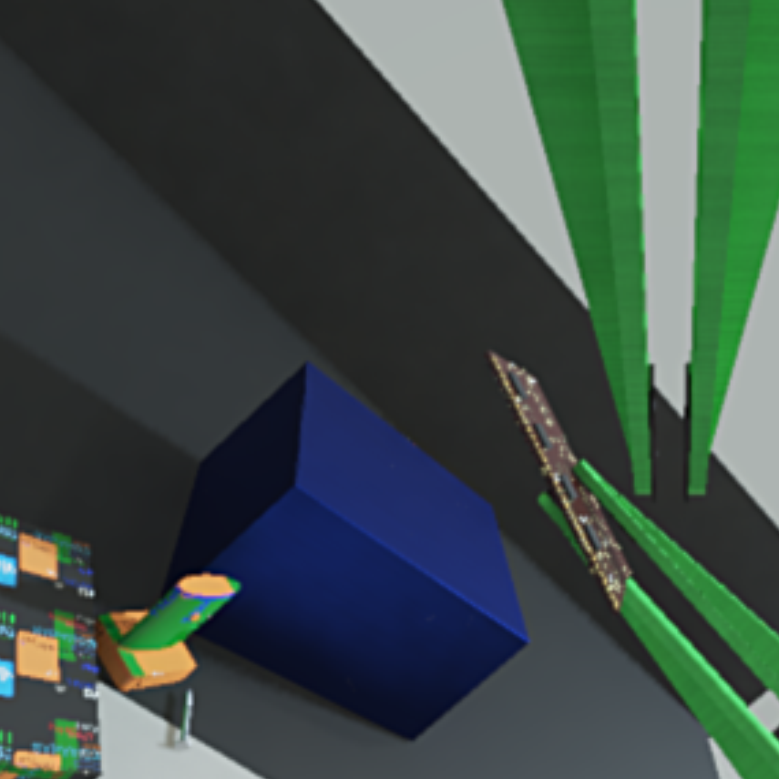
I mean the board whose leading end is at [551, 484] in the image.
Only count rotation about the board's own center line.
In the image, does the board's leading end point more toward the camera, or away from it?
Toward
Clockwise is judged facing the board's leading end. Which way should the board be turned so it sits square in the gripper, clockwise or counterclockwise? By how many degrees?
Counterclockwise, 15 degrees
